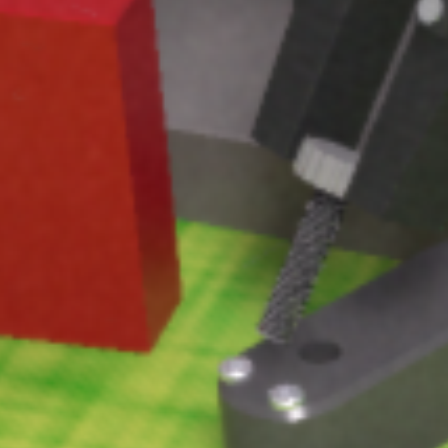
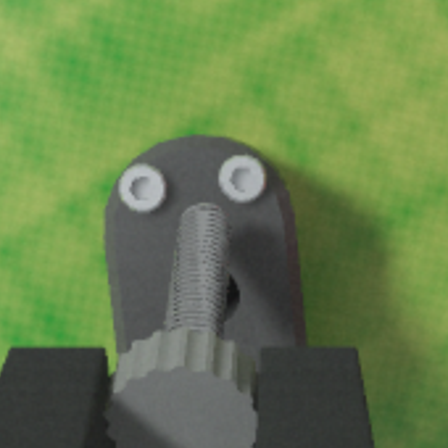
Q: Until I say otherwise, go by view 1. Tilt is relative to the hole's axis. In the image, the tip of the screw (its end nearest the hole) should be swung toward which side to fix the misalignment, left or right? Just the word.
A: right
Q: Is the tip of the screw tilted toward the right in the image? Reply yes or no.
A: no
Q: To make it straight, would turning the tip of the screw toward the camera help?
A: No
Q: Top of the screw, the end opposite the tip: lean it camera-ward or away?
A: Camera-ward
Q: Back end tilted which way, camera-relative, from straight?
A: Away from the camera.
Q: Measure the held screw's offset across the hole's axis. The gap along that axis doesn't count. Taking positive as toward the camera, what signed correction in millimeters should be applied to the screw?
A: -5 mm
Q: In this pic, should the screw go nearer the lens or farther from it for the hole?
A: Farther
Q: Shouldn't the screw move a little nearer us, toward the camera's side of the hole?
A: No
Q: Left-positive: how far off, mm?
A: 7 mm
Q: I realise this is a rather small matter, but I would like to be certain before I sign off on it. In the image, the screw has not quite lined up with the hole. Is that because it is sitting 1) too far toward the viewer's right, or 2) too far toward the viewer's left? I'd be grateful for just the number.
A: 2
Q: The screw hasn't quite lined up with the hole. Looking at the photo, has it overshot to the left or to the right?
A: It has overshot to the left.
